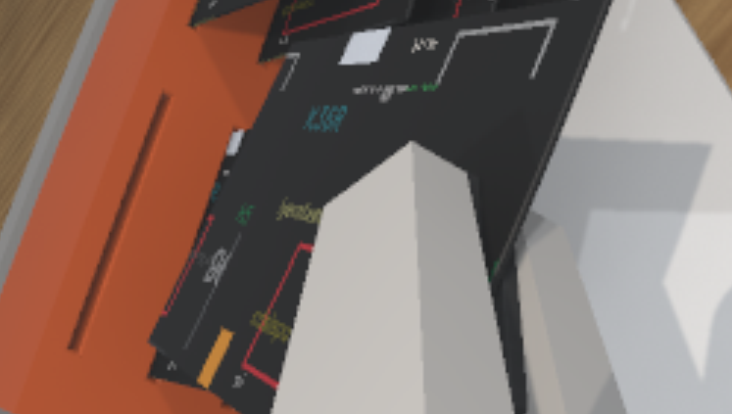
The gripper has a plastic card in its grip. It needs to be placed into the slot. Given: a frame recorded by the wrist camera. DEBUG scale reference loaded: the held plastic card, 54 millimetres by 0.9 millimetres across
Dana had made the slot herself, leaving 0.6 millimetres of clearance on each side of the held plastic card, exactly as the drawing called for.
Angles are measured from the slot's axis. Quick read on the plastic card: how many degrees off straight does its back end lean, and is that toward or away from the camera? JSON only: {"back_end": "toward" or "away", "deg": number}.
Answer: {"back_end": "toward", "deg": 10}
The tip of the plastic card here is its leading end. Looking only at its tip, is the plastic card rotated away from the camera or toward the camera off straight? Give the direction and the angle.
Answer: Away from the camera, 10°
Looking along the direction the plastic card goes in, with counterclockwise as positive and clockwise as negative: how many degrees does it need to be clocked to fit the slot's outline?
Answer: 3°
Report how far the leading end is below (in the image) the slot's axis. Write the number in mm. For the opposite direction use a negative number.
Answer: -3.9
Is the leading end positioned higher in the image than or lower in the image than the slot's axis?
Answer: higher
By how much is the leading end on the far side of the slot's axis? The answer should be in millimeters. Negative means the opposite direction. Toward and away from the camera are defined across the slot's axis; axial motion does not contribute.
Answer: -2.0
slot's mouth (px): (121, 220)
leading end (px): (222, 191)
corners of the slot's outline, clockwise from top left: (163, 94), (171, 98), (79, 350), (70, 347)
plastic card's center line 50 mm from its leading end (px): (349, 220)
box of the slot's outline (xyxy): [70, 94, 171, 350]
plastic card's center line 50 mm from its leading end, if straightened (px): (410, 173)
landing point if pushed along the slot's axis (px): (111, 200)
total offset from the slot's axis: 4.4 mm
